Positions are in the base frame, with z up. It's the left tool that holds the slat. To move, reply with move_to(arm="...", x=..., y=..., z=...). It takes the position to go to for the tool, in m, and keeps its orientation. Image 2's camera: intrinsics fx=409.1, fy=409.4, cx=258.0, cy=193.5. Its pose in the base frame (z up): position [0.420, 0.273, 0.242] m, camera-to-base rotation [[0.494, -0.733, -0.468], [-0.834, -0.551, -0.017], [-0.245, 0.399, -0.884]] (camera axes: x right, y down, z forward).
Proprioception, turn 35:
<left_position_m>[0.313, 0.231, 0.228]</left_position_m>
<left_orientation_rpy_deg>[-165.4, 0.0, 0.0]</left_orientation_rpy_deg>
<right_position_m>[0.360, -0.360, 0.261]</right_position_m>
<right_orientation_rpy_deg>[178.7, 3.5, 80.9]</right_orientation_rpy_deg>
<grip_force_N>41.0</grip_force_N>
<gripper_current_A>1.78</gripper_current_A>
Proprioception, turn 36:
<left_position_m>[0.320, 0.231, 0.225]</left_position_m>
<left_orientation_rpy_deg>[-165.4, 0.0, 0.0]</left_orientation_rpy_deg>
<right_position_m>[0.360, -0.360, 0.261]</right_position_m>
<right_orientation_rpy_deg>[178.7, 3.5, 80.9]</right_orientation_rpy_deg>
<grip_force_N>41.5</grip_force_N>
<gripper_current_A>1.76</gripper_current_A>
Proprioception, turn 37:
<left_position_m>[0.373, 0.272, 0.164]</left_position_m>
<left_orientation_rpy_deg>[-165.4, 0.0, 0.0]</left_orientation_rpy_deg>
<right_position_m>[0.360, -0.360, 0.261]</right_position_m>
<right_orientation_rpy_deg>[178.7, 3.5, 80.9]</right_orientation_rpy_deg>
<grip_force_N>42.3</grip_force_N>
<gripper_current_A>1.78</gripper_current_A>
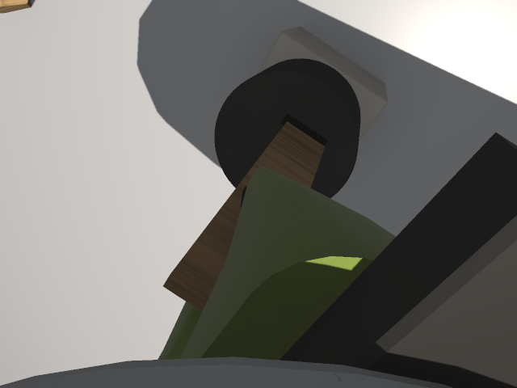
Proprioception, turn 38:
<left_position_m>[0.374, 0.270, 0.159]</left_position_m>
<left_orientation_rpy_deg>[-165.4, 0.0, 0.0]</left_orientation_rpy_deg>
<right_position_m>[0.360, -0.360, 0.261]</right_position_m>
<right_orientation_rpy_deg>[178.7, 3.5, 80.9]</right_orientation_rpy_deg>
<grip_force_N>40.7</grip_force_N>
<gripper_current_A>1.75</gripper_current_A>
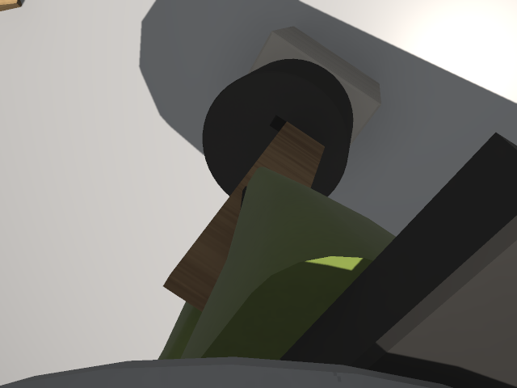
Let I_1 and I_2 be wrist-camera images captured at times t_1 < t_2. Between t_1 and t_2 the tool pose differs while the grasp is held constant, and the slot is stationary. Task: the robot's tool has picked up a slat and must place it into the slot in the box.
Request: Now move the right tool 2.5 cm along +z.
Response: move_to(arm="right", x=0.360, y=-0.360, z=0.286)

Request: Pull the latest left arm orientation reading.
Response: [-165.4, 0.0, 0.0]
